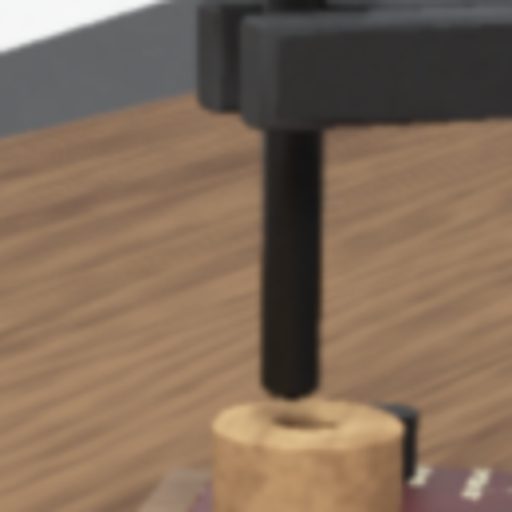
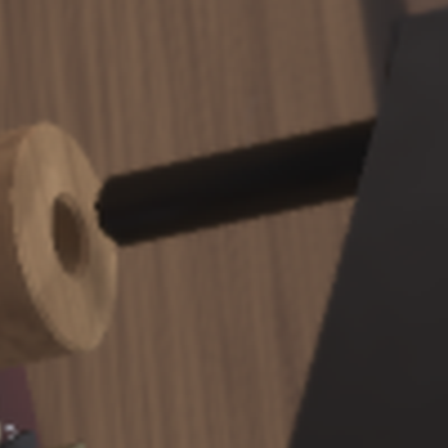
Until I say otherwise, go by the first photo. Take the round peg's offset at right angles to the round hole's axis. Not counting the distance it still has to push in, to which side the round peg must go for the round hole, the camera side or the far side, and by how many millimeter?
To the far side, 1 mm.

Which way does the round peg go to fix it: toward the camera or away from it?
Away from the camera, 1 mm.

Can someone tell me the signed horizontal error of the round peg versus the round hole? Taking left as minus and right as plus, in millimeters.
-2 mm
